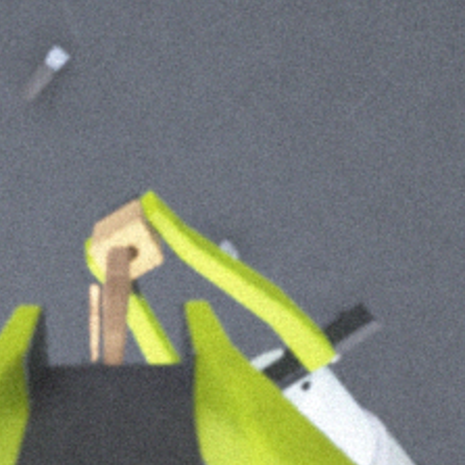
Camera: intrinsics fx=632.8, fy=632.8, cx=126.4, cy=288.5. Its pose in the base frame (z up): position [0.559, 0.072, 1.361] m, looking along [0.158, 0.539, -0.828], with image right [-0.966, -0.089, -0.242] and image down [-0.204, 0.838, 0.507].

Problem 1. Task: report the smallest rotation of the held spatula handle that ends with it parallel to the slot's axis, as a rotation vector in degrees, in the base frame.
[0, 0, 0]
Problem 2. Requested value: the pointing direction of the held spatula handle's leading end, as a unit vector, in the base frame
[0.22, 0.22, -0.95]
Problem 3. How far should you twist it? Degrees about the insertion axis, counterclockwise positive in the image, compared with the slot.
+30
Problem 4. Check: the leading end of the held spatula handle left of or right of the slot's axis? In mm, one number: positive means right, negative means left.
-2.8
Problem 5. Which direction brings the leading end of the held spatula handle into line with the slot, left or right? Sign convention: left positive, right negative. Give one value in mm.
-2.8
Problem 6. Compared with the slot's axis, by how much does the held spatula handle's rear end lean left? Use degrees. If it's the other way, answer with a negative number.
0
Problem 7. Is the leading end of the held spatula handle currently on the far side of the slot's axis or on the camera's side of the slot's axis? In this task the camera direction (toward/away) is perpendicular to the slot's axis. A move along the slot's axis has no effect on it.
Camera's side
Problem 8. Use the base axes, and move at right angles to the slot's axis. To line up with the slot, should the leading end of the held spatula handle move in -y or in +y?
+y
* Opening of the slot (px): [126, 255]
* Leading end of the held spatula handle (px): [118, 249]
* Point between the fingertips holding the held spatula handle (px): [114, 349]
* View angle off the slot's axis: 17 degrees
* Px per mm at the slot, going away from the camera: 2.7
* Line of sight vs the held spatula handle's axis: 16 degrees
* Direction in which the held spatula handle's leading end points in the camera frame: [0.00, -0.34, 0.94]
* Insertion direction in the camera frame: [0.00, -0.34, 0.94]
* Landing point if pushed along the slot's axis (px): [118, 245]
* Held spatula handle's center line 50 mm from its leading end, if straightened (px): [116, 300]
